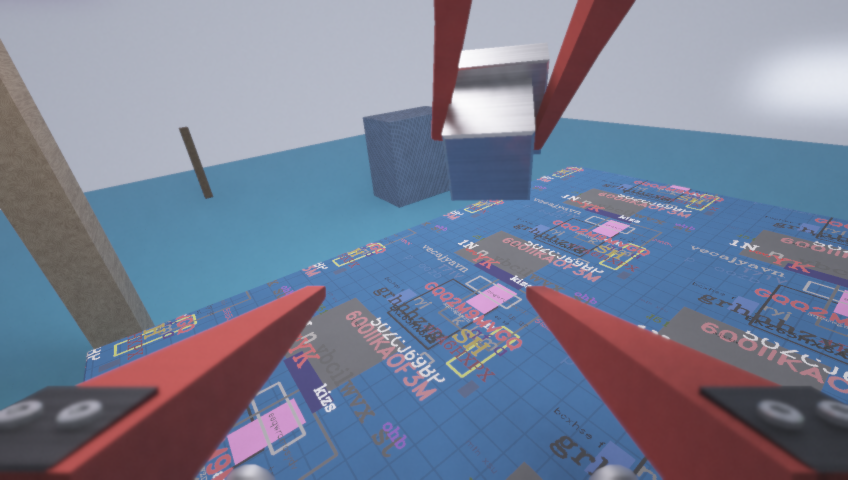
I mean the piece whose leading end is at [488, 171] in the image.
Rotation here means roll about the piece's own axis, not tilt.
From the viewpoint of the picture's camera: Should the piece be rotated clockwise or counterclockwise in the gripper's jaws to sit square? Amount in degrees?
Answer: Clockwise, 16.3°
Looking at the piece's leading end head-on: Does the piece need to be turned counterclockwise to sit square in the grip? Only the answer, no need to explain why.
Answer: No
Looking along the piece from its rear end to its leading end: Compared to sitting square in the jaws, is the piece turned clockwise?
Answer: Yes
